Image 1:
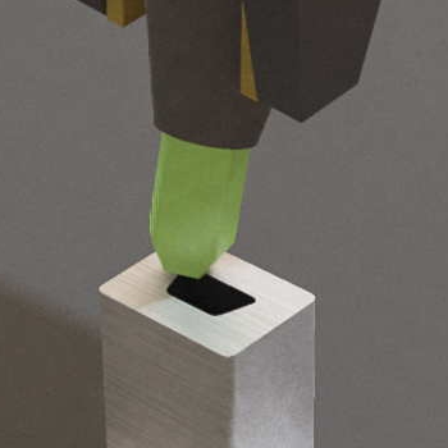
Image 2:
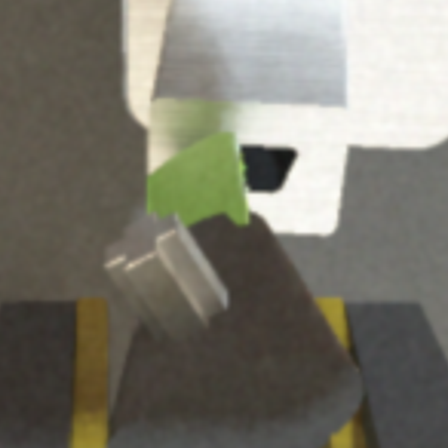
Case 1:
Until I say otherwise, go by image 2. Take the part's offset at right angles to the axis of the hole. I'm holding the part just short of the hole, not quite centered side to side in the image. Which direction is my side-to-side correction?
Rightward.

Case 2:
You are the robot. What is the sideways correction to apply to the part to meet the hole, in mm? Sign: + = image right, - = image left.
+4 mm

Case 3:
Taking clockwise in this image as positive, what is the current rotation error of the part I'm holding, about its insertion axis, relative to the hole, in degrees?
-31°

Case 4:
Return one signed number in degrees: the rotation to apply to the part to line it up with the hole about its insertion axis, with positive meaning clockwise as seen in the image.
31

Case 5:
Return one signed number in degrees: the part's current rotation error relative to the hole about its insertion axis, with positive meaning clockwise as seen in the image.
-31

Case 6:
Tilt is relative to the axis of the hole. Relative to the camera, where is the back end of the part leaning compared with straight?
Toward the camera

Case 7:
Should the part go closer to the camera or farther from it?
Farther

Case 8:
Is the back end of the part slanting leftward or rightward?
It slants rightward.

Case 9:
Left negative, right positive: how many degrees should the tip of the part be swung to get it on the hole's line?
6°

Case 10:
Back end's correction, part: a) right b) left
b
